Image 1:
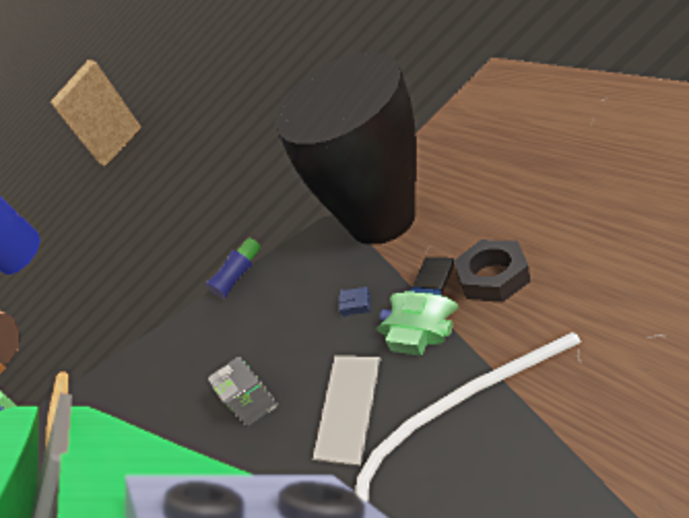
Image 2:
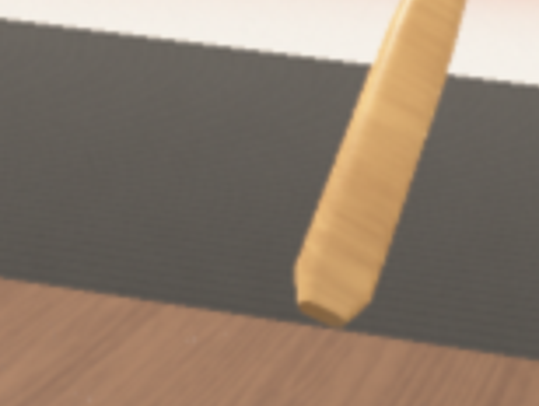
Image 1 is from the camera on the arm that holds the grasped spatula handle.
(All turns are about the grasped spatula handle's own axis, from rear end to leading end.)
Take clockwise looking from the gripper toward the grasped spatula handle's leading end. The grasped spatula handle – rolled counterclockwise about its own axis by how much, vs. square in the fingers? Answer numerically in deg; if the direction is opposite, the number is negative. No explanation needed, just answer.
-13.5

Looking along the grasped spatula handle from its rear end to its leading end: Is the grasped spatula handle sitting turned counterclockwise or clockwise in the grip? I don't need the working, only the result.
clockwise

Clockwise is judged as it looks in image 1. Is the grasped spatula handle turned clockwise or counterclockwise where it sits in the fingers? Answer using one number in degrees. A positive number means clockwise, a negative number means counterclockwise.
+13.5

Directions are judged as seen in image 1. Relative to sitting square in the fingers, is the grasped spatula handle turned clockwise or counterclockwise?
clockwise
